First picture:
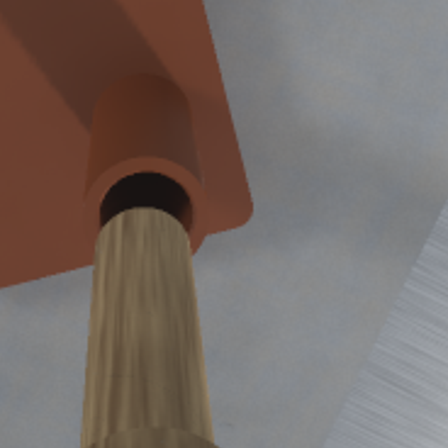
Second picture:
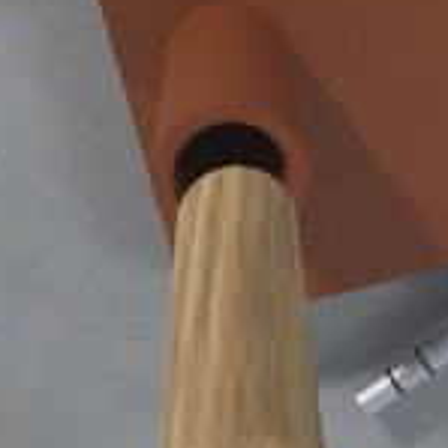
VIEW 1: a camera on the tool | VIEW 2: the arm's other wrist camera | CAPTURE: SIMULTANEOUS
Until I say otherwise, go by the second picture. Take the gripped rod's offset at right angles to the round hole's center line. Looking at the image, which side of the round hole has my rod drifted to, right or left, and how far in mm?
Right, 0.8 mm
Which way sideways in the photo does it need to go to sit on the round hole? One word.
left
